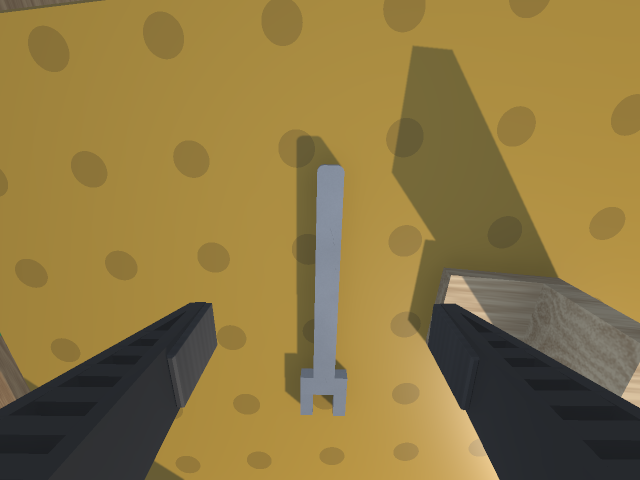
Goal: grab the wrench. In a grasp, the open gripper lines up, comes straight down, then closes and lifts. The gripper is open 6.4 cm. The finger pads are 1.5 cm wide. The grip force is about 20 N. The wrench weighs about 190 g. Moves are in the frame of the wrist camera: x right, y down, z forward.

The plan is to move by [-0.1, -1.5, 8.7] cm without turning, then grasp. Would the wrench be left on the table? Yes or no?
No

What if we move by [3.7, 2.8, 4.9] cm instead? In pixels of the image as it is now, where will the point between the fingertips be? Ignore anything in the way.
[400, 354]

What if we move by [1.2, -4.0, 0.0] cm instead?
[361, 190]

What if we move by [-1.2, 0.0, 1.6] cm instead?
[288, 311]

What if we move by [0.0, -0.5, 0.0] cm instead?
[322, 306]

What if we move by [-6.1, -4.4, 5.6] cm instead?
[197, 202]

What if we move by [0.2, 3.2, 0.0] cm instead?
[329, 433]

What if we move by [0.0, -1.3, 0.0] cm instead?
[322, 281]

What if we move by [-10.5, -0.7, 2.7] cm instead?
[54, 287]
